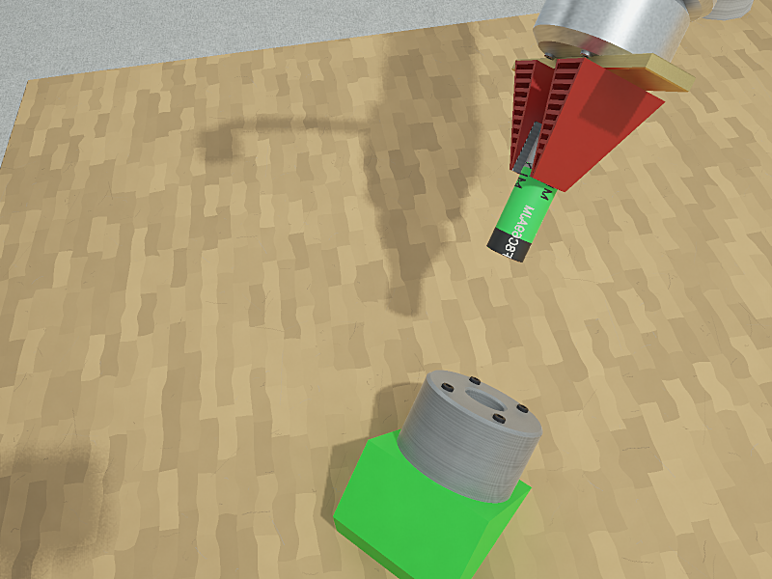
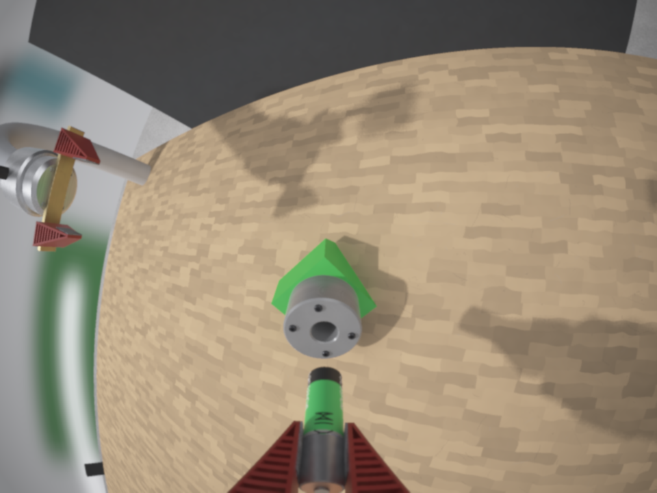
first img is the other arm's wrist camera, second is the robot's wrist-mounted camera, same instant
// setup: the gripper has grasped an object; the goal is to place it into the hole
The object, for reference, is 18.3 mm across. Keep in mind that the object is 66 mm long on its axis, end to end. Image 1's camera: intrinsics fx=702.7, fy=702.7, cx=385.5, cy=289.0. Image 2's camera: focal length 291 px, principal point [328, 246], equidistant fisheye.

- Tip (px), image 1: [504, 254]
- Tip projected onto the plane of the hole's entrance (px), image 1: [443, 383]
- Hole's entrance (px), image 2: [324, 332]
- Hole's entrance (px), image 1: [485, 398]
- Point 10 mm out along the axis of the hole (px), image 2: [324, 341]
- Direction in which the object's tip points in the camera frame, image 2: [0.01, -0.38, 0.93]
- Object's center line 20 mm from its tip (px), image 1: [523, 214]
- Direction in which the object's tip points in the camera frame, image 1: [-0.40, 0.90, 0.18]
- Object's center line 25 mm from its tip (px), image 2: [324, 414]
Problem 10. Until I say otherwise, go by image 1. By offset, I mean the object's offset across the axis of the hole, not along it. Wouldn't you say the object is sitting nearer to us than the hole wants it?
Yes
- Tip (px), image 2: [325, 377]
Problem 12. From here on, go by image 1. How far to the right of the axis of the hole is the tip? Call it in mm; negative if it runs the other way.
-21.4
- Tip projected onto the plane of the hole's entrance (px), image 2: [327, 308]
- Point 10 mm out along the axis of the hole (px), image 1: [494, 380]
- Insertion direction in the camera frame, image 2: [0.02, -0.38, 0.93]
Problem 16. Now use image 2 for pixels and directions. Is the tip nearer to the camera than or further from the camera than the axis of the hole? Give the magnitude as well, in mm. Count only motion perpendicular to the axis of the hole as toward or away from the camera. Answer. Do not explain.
23.4 mm nearer
